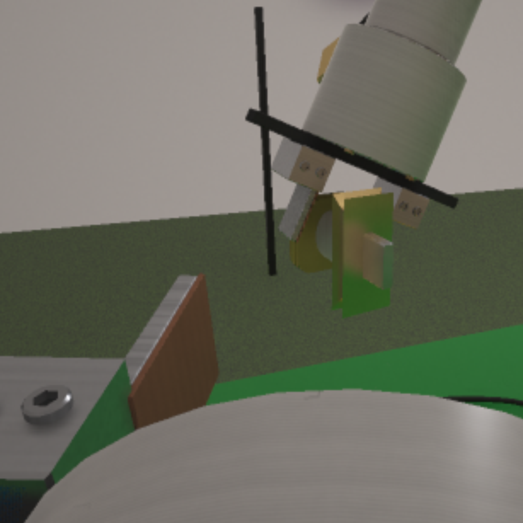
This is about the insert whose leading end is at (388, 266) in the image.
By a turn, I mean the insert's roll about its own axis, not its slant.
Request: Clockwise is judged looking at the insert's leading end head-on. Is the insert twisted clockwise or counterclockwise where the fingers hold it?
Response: counterclockwise
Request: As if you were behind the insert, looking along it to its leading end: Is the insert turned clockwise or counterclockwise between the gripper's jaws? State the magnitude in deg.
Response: clockwise, 25.0 degrees
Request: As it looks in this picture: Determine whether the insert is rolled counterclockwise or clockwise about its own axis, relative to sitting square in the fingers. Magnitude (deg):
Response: counterclockwise, 25.0 degrees
